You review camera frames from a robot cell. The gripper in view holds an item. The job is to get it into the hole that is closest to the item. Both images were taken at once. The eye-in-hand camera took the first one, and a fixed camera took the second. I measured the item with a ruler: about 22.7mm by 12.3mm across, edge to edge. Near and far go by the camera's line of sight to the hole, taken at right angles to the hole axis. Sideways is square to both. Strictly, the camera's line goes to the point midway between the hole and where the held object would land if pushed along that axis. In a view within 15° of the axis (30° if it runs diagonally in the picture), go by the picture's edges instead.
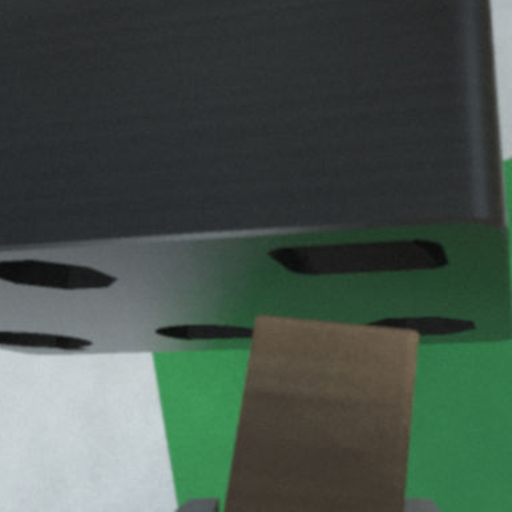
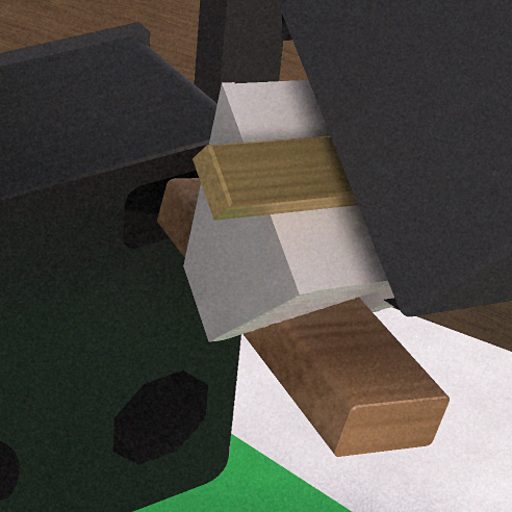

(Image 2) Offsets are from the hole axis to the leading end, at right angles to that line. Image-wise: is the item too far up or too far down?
Too far up
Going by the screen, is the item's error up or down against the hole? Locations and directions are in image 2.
The error is up on the screen.
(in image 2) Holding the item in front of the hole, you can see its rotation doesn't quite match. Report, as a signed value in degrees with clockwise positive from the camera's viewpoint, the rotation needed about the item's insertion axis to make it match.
-11 degrees
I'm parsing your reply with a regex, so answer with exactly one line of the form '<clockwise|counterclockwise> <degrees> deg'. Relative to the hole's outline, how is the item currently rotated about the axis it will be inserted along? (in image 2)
clockwise 11 deg
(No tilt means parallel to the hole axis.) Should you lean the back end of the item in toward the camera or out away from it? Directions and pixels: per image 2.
away
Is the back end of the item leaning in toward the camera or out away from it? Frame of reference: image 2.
toward
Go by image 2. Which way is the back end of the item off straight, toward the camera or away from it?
Toward the camera, by 4°.
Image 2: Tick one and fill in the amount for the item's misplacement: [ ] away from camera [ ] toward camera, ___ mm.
Toward camera, 8.3 mm
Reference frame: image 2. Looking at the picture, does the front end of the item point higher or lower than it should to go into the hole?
higher
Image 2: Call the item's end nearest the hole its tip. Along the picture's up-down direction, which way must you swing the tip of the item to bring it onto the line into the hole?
Downward
